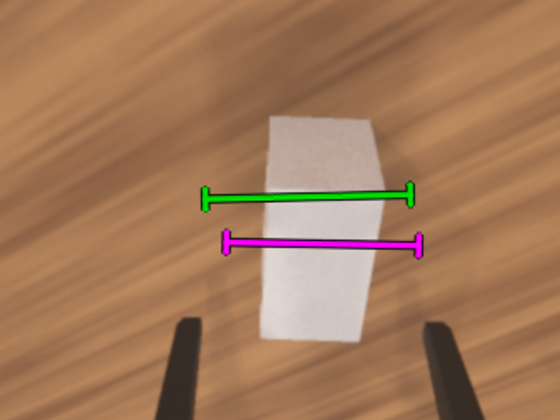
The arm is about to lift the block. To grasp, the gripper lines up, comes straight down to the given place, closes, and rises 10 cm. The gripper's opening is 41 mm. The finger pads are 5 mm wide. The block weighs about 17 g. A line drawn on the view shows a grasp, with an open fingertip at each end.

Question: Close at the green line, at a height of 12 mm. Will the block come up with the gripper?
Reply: Yes
